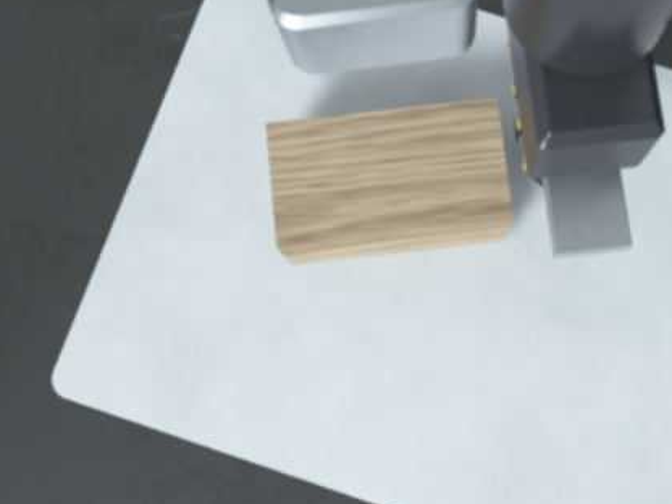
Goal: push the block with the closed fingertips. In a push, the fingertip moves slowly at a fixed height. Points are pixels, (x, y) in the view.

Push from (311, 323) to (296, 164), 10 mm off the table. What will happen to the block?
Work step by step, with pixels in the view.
In the view, it goes mostly up.
The center of mass is at (390, 184). Projected to the push's height, it's at (391, 189).
The push's line passes left of the center of mass.
Pushing up, left of the center of mass, turns it clockwise.
Answer: It slides, and turns clockwise by about 45° (seen from above).
